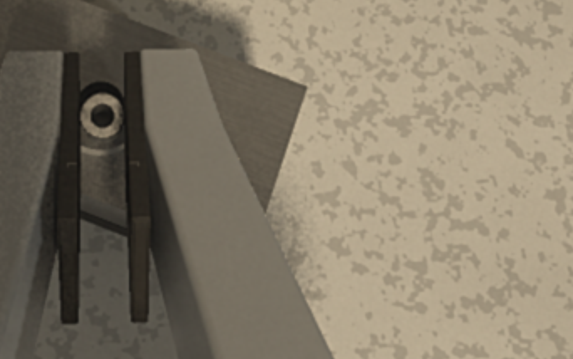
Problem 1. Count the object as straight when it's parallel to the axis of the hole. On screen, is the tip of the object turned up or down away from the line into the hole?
up

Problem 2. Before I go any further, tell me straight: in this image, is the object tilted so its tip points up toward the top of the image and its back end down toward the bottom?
Yes

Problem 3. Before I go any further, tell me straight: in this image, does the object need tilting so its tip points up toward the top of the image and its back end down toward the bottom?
No

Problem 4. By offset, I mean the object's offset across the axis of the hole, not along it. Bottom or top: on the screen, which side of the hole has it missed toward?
bottom

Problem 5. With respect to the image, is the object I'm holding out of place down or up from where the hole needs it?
down

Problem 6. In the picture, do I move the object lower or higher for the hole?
Move it higher in the picture.
